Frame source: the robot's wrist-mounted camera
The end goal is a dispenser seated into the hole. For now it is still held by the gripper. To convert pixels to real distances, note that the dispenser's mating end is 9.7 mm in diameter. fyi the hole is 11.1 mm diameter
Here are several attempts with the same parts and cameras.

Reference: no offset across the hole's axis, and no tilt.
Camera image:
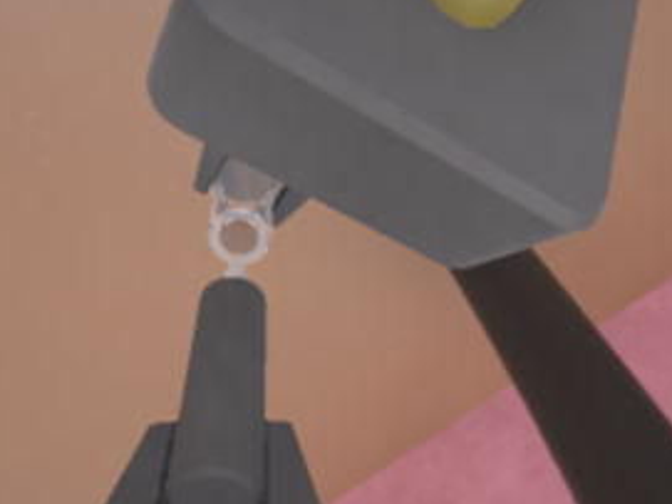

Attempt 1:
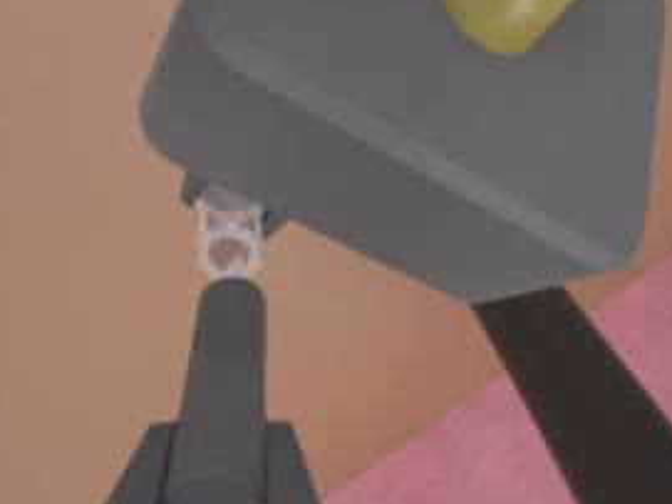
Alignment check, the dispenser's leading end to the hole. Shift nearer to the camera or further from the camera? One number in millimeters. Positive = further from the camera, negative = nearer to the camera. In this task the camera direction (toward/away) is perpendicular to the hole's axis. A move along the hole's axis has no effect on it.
0.7
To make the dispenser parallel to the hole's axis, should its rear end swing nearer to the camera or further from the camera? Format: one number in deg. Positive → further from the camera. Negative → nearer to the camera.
0
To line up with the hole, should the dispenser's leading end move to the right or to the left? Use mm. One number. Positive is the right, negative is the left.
-2.1
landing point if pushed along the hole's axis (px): (237, 252)
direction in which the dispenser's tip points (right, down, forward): [-0.01, -0.55, 0.83]

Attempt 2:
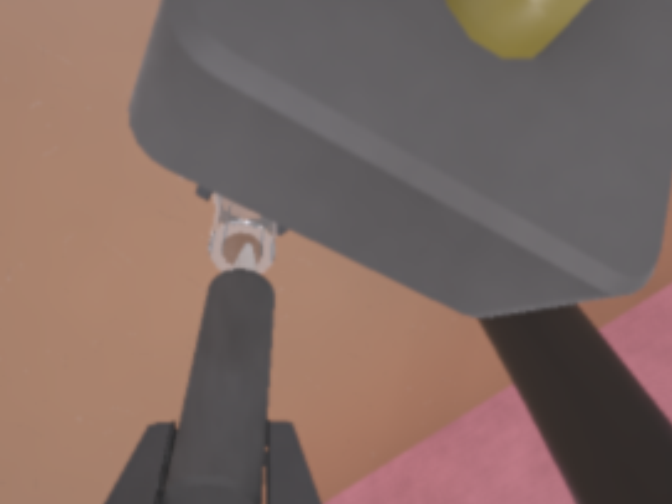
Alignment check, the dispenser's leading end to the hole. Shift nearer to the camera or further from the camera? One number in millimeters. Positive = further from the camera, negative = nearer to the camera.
2.9
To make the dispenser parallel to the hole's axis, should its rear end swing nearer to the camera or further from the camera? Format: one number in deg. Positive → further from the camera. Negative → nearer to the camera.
-3
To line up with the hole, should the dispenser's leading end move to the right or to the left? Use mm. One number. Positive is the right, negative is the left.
-1.5
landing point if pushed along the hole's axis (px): (248, 241)
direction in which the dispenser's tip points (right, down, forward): [0.04, -0.61, 0.79]

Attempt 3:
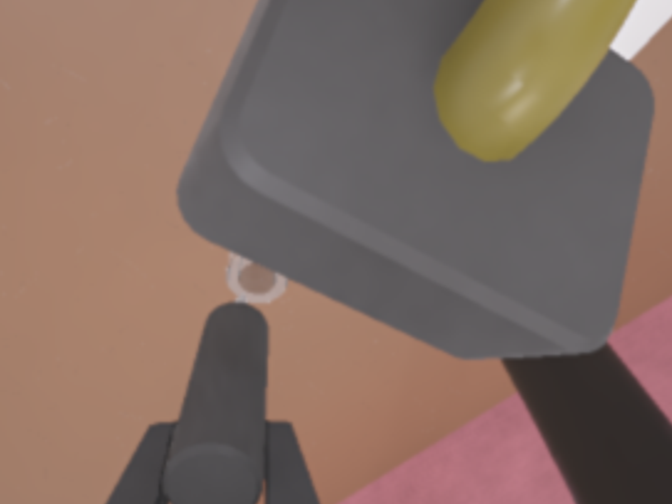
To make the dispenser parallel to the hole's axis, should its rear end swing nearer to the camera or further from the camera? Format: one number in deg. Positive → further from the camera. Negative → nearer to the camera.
12
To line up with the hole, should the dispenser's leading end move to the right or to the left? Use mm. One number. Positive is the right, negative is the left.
3.7
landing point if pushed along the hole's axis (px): (244, 278)
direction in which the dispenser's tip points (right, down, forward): [0.00, -0.38, 0.93]

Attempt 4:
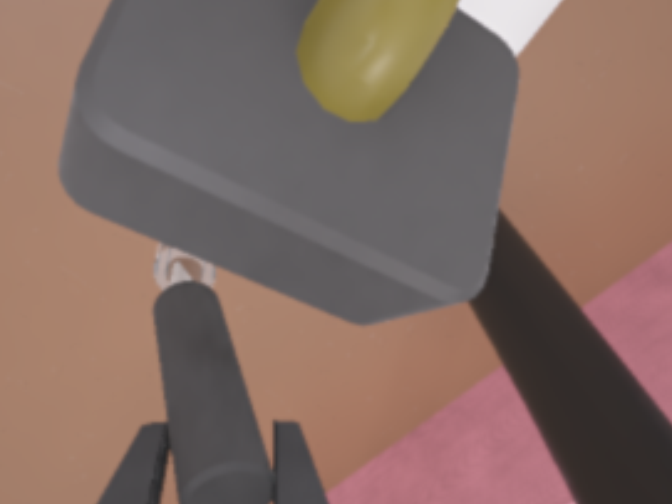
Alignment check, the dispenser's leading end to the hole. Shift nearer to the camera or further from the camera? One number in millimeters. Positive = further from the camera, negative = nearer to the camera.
9.2
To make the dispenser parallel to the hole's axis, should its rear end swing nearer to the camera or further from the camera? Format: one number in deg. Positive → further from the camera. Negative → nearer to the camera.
3
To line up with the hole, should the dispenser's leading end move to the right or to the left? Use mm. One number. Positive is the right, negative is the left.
2.2
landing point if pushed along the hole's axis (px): (180, 244)
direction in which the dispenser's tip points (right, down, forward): [-0.25, -0.52, 0.82]

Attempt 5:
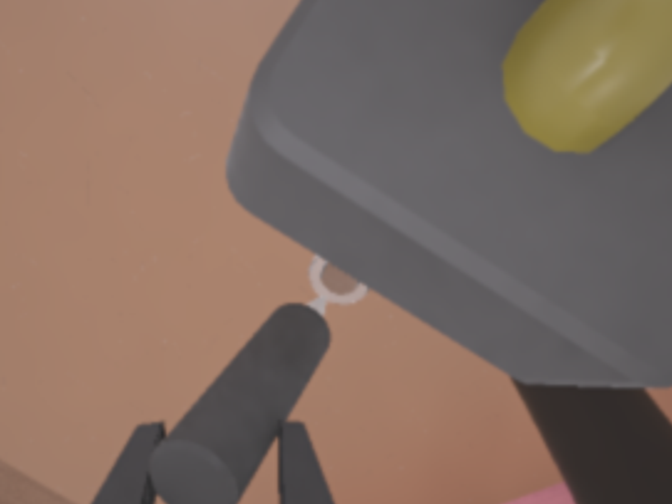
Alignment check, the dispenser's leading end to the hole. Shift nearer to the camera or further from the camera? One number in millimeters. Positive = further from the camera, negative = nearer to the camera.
-1.4
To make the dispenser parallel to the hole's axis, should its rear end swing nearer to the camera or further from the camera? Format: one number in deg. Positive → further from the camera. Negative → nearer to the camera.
8
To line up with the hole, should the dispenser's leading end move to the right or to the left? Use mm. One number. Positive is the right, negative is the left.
2.5
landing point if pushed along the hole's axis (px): (329, 279)
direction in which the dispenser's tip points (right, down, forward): [0.34, -0.37, 0.86]

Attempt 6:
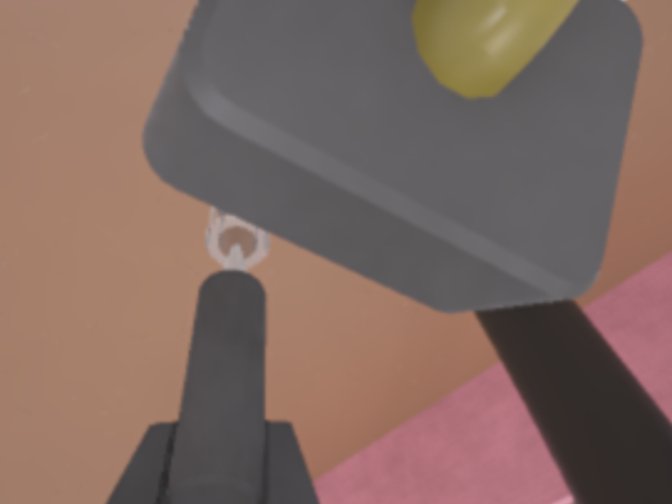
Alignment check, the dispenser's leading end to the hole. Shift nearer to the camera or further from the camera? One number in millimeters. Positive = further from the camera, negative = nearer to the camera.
5.4
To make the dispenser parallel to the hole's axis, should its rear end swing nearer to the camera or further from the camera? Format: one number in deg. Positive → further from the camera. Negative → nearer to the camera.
0
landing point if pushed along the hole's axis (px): (238, 226)
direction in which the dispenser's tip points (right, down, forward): [-0.01, -0.60, 0.80]

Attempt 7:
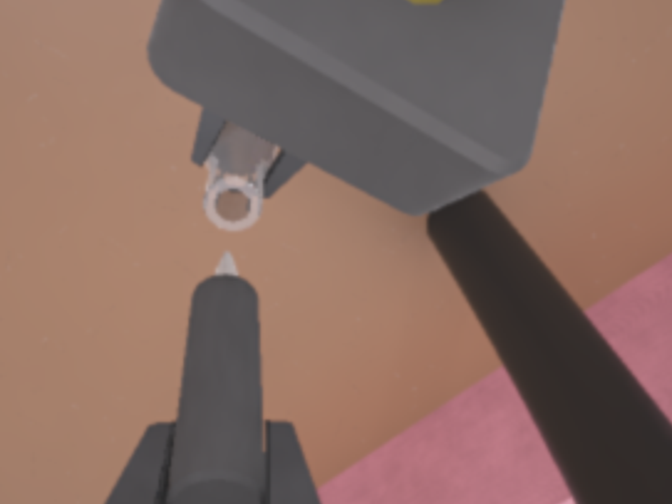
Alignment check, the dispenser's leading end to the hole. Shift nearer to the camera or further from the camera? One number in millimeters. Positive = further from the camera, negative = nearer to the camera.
0.0
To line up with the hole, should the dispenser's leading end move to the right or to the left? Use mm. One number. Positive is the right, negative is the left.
-0.1
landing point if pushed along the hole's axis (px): (232, 205)
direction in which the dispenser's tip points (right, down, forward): [-0.05, -0.57, 0.82]
